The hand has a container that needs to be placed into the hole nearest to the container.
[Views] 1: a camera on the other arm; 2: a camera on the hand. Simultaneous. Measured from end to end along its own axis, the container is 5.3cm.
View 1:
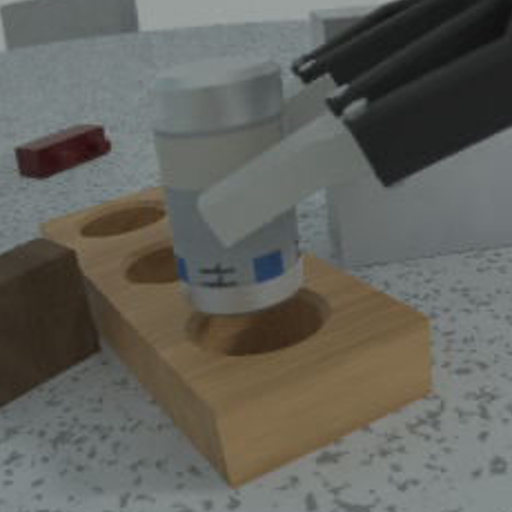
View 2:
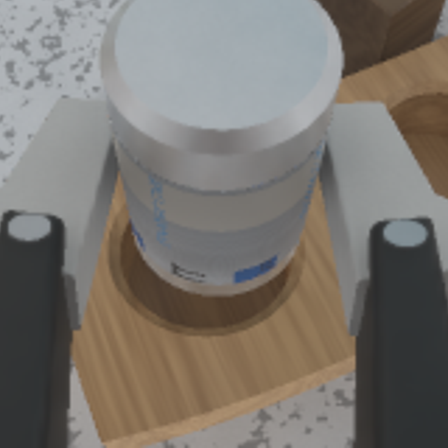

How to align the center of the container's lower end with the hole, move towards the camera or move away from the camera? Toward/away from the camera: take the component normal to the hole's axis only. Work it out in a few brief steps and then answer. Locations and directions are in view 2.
View 2: bottom at [217, 224], hole at [206, 247]
View 1: bottom at [244, 292], hole at [257, 317]
Let g be the gap along the axis, d the offset away from view 2's camera, and s the offset to the right in view 2
s ≈ 1.9 mm
In view 2 it looks 4.1 mm out along the axis: 0.37 g + 0.93 d - 0.02 s = 4.1
In view 1 it looks 6.2 mm out along the axis: 0.89 g - 0.02 d + 0.45 s = 6.2
Solving: g = 6.1 mm, d = 2.0 mm
So: towards
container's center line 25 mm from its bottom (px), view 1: [228, 190]
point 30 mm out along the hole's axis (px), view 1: [238, 195]
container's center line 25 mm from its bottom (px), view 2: [219, 157]
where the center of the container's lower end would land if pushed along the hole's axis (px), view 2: [217, 237]
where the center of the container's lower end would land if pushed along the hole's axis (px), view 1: [247, 315]
